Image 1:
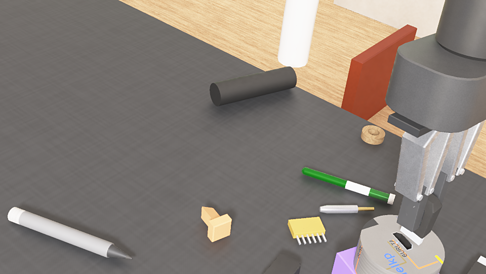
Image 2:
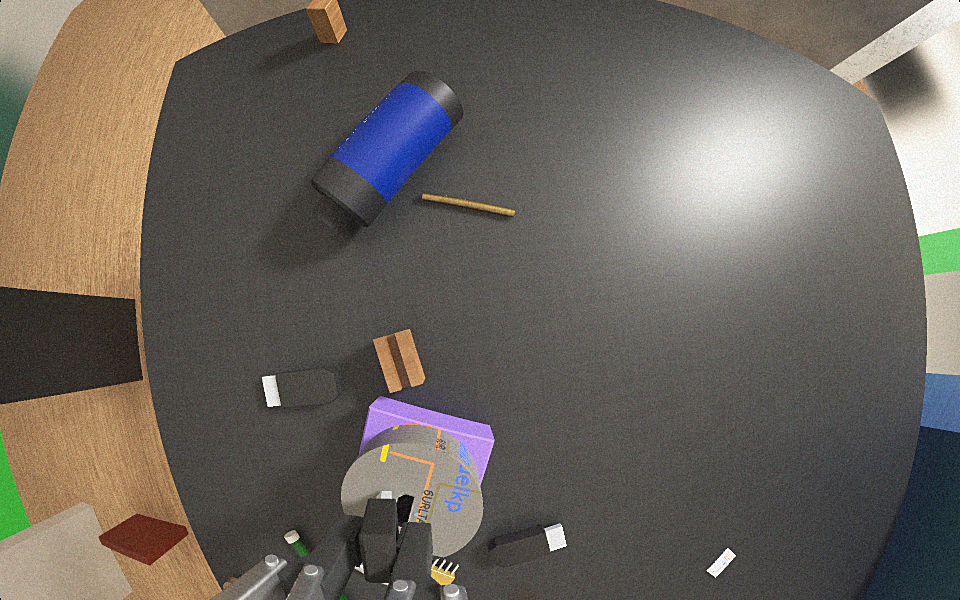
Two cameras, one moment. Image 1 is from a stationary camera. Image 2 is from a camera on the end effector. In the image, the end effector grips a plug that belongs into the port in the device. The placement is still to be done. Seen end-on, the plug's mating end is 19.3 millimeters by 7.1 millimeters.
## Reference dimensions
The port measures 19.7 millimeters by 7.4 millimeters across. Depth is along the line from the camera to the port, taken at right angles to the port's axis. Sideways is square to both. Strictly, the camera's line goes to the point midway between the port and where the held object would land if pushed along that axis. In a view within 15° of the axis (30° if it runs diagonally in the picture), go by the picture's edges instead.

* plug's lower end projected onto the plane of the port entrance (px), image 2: [386, 506]
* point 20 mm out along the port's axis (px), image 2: [396, 533]
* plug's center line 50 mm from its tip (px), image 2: [378, 565]
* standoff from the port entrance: 2.5 mm
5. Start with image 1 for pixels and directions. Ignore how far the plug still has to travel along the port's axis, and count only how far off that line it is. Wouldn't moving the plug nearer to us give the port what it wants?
Yes
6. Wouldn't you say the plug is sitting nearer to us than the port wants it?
No
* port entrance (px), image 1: [403, 240]
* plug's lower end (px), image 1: [411, 235]
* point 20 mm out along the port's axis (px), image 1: [409, 222]
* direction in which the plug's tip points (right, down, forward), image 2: [-0.20, 0.15, 0.97]
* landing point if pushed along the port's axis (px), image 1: [411, 238]
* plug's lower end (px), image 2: [385, 508]
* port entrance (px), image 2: [402, 510]
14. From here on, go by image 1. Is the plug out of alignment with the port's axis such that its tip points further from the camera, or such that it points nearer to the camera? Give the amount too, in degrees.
further, 9 degrees
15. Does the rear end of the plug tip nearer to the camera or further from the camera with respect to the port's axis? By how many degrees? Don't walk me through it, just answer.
nearer, 9 degrees
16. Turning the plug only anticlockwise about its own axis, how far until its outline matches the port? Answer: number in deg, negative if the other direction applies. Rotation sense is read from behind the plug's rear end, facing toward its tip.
-16
